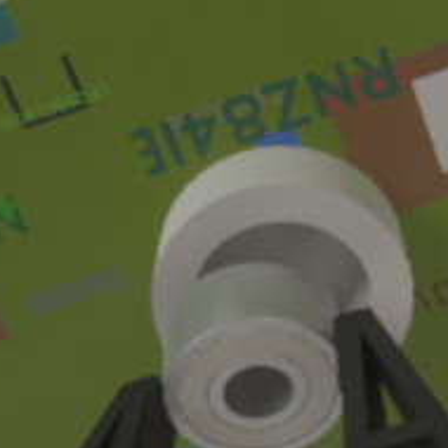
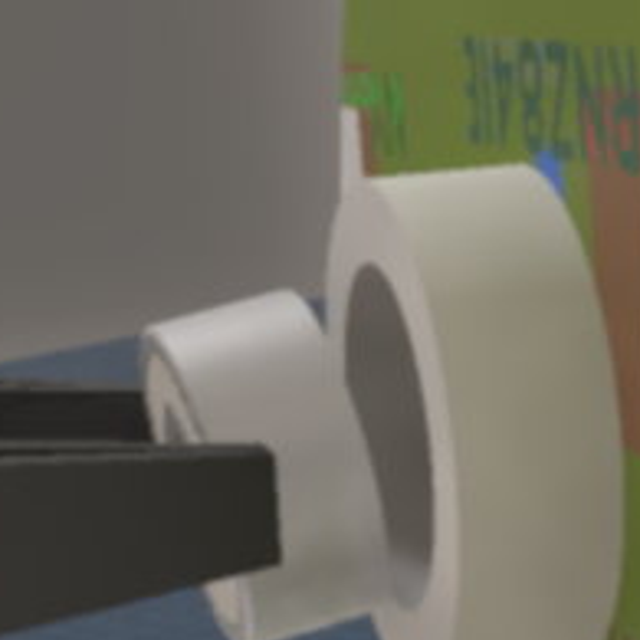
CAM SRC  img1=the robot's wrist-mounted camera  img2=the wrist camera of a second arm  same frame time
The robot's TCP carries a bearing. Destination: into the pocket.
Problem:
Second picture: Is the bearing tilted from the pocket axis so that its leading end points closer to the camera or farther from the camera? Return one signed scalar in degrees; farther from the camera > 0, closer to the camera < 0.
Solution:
0.0

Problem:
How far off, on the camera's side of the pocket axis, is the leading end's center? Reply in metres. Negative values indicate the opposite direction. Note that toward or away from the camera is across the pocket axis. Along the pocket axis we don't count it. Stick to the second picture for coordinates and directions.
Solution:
-0.005
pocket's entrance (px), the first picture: (282, 301)
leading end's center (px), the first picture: (252, 333)
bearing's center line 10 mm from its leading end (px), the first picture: (257, 386)
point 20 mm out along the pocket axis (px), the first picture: (284, 392)
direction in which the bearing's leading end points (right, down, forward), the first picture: [-0.09, -0.42, 0.90]
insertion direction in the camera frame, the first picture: [-0.01, -0.30, 0.96]
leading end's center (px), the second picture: (330, 451)
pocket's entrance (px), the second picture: (387, 439)
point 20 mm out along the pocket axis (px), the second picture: (121, 471)
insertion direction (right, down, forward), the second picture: [0.95, -0.16, 0.26]
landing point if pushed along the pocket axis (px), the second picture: (372, 446)
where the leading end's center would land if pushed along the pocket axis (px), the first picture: (253, 319)
